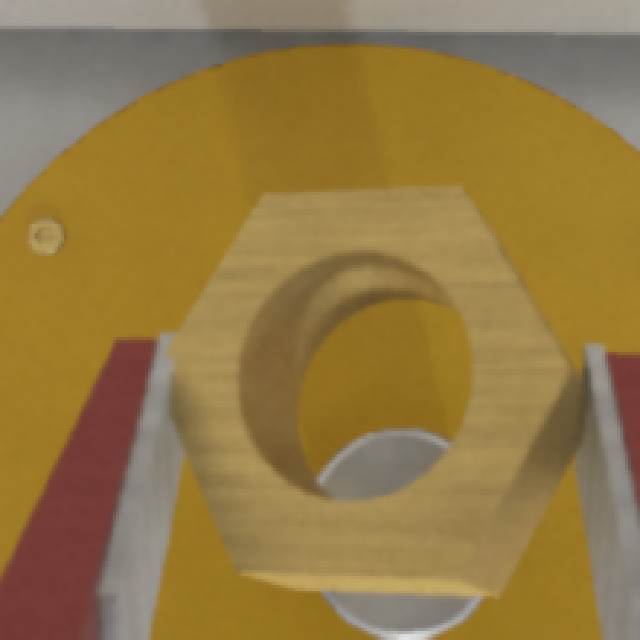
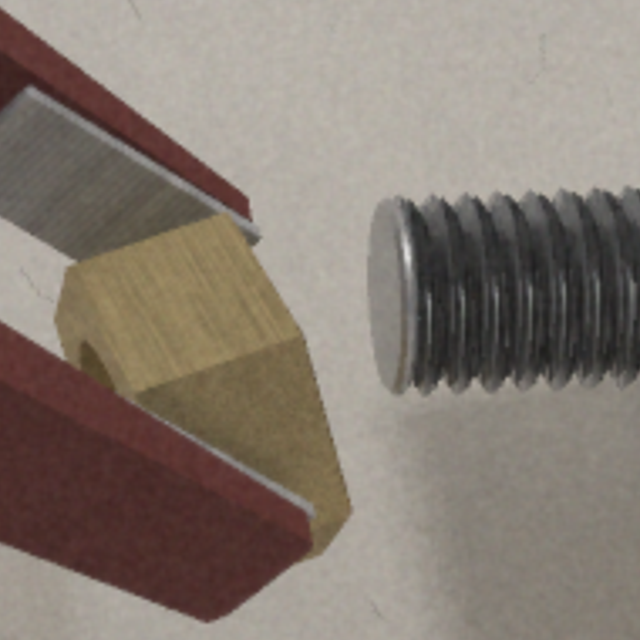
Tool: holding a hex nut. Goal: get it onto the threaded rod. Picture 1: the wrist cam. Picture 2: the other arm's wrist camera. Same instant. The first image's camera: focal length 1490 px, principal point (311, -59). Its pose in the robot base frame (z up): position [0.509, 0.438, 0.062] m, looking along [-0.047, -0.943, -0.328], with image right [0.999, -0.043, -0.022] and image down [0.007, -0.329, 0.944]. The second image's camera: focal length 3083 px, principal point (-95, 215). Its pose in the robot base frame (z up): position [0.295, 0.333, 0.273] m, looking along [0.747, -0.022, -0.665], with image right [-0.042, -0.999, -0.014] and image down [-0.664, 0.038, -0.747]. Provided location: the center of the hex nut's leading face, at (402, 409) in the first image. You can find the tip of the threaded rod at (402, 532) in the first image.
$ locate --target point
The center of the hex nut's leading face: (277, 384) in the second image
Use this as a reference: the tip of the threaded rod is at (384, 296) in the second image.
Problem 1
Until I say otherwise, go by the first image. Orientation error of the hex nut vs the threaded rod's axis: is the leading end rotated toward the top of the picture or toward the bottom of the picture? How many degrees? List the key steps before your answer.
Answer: Leading end at (402, 409)
10 mm back along its center line: (374, 388)
If it were straight, that would be at (404, 405)
The difference has a component of 17.4 px toward the top of the picture
At about 11.81 px/mm, that's 17.4 / 11.81 = 1.5 mm
Its rear end leans asin(1.5 / 10) = 9° that way, so its leading end points toward the bottom of the picture
=> 9° down
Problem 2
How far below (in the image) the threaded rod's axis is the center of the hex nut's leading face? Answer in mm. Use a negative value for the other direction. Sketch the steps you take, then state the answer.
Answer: Leading end at (402, 409), threaded rod at (402, 532)
Gap along the axis ≈ 9.6 mm
Pushed straight on, it lands at (401, 412)
Its miss has a component of 120.6 px toward the top of the picture
Scale that way ≈ 10.69 px/mm
Offset = 120.6 / 10.69 = 11.3 mm
=> -11.3
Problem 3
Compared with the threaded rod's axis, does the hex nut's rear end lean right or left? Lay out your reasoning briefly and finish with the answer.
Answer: Leading end at (402, 409)
10 mm back along its center line: (374, 388)
If it were straight, that would be at (404, 405)
The difference has a component of 29.6 px left
At about 11.32 px/mm, that's 29.6 / 11.32 = 2.6 mm
Its rear end leans asin(2.6 / 10) = 15° that way, so its leading end points right
=> left
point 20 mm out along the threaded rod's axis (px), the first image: (406, 543)
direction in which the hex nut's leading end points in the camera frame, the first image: [0.30, 0.45, 0.84]
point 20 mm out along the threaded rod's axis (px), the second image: (177, 304)
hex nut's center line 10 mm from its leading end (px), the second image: (183, 417)
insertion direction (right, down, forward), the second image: [1.00, -0.04, 0.02]
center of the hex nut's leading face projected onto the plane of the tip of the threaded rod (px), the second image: (374, 381)
